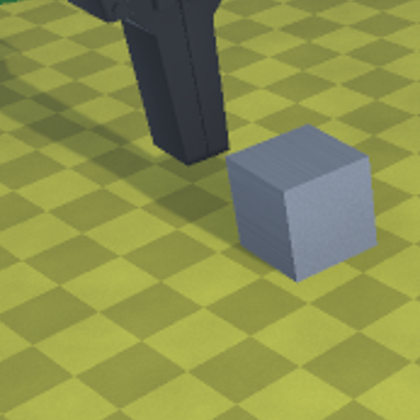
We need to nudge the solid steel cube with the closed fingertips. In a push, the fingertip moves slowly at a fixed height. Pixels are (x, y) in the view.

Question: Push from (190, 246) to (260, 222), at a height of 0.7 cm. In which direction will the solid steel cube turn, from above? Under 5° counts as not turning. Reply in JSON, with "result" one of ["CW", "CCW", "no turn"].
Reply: {"result": "CW"}
